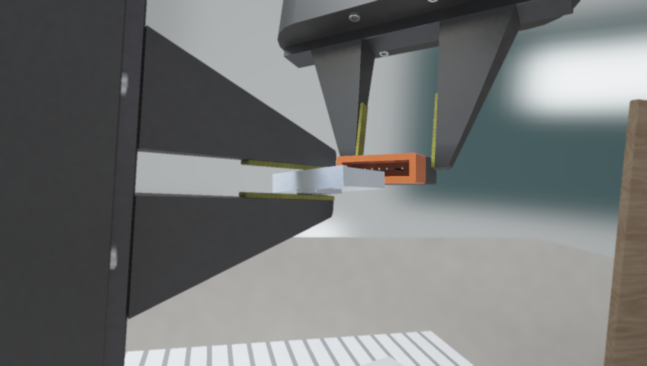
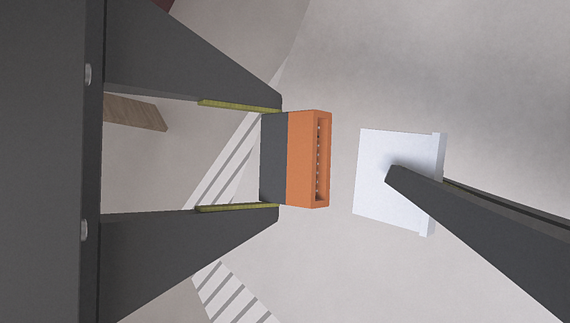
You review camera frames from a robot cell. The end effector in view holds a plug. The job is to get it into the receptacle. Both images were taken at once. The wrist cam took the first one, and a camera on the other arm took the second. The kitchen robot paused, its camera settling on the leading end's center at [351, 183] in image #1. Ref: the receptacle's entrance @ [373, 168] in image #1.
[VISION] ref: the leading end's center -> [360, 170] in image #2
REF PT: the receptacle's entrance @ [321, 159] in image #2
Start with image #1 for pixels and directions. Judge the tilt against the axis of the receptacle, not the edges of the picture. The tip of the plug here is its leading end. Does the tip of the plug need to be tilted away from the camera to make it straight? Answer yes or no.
yes
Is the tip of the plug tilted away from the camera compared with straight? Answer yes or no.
no
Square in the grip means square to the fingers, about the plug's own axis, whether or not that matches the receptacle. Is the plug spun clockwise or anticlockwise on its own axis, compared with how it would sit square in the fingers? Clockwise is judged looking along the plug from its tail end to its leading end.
anticlockwise
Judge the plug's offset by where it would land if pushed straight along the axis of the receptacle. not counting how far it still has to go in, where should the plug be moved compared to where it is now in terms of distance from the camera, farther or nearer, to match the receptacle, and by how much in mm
nearer, 3 mm
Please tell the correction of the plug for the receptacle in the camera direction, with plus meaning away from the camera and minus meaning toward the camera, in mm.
-3 mm
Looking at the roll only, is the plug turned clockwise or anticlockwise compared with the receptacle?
anticlockwise
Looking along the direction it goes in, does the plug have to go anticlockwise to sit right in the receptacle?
No
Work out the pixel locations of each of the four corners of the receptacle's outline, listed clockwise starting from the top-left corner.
[341, 162], [409, 159], [409, 176], [341, 177]
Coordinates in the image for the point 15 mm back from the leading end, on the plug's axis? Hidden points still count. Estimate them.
[324, 181]
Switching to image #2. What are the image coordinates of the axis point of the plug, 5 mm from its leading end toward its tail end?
[374, 173]
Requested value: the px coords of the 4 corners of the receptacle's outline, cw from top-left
[317, 117], [328, 118], [325, 200], [315, 201]
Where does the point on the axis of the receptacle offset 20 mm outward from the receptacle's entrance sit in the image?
[377, 161]
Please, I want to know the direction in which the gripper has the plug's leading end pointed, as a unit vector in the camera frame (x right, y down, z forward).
[-0.72, -0.14, 0.68]
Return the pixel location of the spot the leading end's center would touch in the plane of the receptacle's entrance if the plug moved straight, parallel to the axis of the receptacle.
[331, 169]
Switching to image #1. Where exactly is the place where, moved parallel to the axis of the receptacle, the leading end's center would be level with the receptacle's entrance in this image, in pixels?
[365, 184]
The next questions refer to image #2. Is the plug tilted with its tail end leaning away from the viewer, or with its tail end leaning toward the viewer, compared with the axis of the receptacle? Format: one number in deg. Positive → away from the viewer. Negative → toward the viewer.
-1
